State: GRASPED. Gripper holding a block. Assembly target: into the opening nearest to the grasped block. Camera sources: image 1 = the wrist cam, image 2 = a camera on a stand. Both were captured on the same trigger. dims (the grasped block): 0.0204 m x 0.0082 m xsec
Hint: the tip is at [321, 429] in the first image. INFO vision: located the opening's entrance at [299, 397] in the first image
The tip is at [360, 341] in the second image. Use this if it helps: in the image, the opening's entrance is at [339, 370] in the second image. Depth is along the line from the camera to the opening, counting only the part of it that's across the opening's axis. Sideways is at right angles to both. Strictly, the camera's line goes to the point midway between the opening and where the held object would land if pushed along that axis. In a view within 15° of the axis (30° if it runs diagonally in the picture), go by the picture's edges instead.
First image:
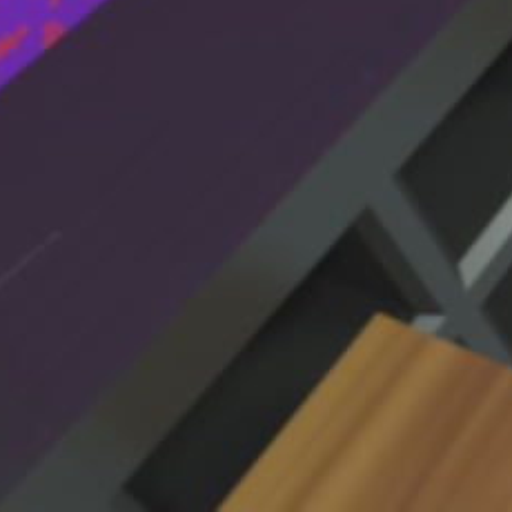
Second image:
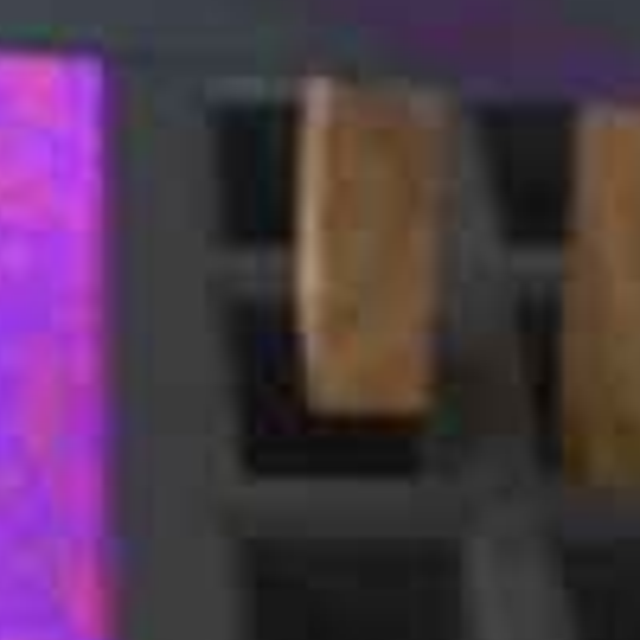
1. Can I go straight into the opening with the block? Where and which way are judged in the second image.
Yes. It's lined up and straight, so guide it straight in.
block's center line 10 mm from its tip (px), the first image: [399, 468]
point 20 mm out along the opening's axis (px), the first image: [459, 473]
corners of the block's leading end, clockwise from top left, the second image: [300, 275], [405, 275], [425, 412], [313, 411]
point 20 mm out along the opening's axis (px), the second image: [349, 136]
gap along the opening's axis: 3 mm
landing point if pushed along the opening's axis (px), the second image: [359, 379]
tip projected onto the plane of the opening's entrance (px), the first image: [296, 417]
